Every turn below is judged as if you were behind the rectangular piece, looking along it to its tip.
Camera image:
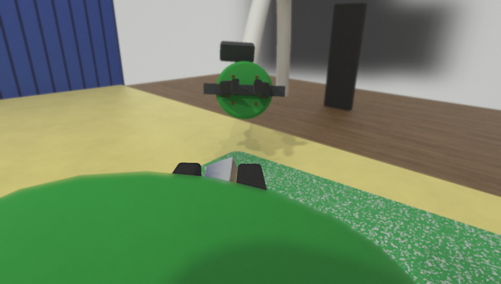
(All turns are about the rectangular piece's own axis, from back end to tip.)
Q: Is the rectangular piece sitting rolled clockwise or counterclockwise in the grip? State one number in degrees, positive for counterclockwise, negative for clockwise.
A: 22

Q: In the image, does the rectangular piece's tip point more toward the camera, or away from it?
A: away
